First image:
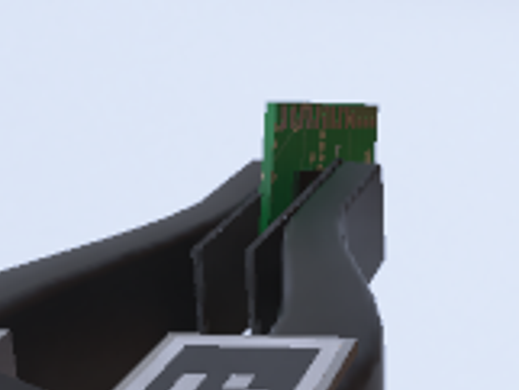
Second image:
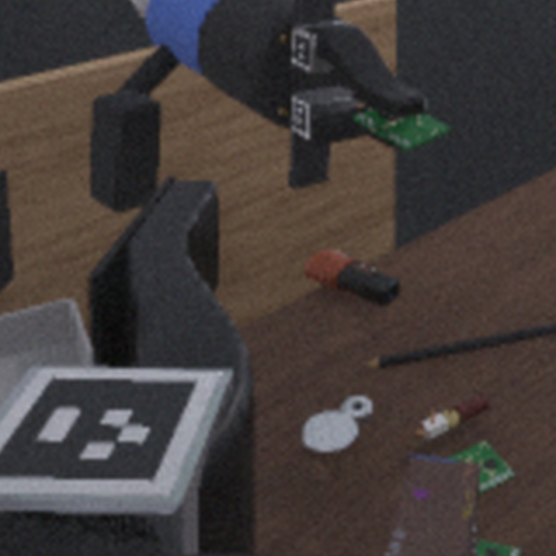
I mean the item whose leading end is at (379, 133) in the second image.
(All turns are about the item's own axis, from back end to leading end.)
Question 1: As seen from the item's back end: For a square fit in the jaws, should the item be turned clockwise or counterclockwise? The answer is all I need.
clockwise

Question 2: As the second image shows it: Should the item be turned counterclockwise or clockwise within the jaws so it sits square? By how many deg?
counterclockwise, 12.9°

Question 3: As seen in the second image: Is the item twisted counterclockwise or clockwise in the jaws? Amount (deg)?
clockwise, 12.9°

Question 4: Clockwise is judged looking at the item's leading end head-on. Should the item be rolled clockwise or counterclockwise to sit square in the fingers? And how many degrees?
counterclockwise, 12.9°
